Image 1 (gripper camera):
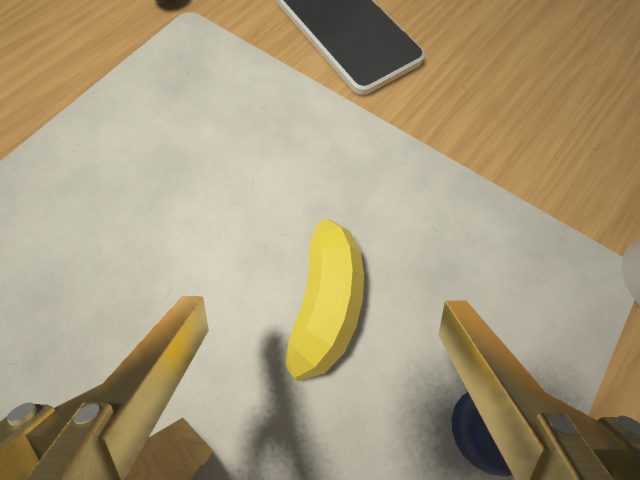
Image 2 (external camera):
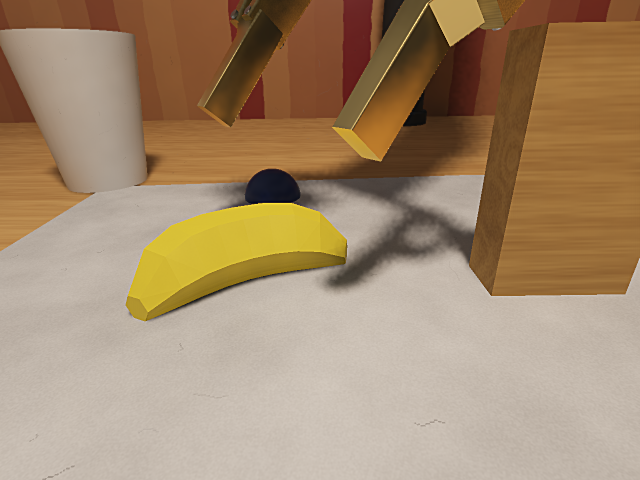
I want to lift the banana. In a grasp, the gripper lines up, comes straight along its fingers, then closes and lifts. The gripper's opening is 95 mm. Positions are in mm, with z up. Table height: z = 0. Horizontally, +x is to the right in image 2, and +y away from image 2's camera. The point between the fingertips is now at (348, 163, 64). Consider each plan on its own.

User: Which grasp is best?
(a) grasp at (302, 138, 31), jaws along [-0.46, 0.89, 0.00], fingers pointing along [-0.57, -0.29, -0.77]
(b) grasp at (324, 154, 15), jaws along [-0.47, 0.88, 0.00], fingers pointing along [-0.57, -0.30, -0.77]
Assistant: (b)

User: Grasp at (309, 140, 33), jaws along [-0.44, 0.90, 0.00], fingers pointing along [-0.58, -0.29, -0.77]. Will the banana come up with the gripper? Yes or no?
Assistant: No

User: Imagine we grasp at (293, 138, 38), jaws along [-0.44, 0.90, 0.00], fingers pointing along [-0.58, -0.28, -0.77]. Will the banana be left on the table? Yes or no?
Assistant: Yes

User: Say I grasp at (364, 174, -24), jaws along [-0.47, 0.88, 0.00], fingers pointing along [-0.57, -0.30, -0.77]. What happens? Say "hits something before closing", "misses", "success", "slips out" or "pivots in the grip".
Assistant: hits something before closing

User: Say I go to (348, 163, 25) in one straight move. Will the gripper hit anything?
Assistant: Yes

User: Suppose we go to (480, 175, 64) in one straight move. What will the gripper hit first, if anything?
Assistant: The tall block
